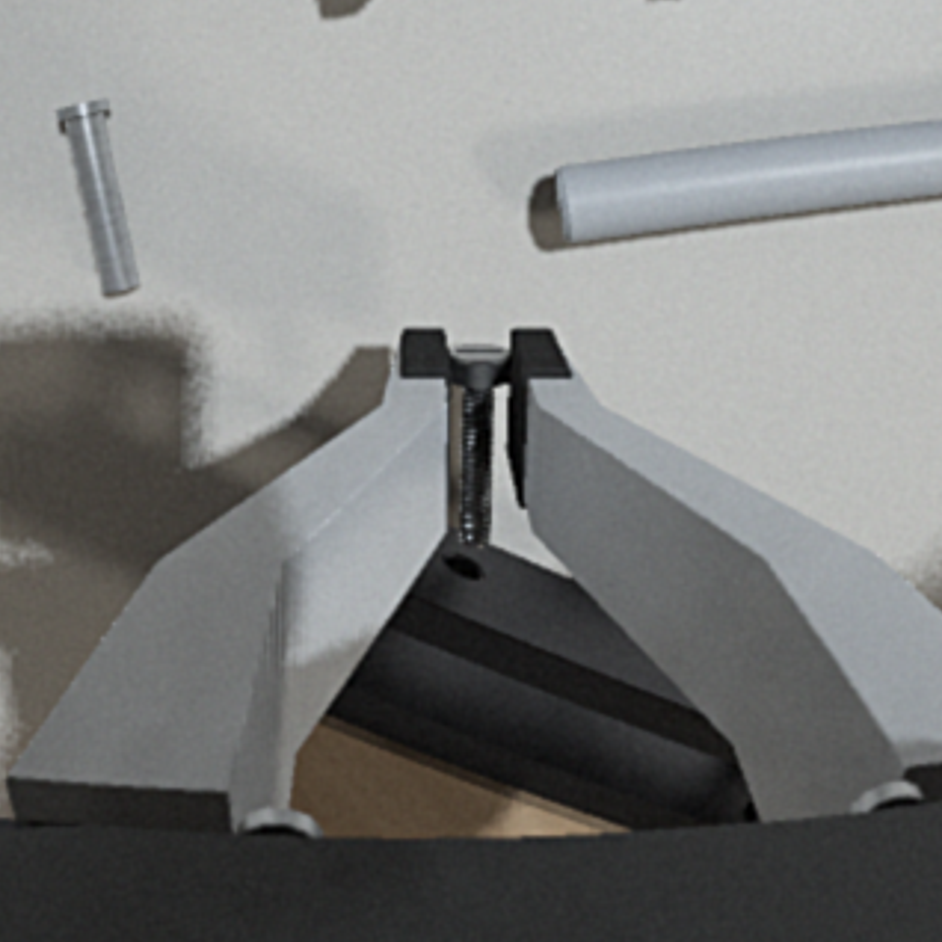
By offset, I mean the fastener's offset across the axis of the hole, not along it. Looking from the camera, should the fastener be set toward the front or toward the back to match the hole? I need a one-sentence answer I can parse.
It should be set toward the front.
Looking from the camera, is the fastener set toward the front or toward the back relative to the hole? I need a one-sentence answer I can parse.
It is set toward the back.
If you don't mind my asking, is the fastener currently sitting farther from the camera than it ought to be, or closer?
farther
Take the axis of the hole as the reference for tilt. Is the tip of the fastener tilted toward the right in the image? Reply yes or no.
yes
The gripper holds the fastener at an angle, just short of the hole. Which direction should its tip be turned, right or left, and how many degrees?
Left, 23.9 degrees
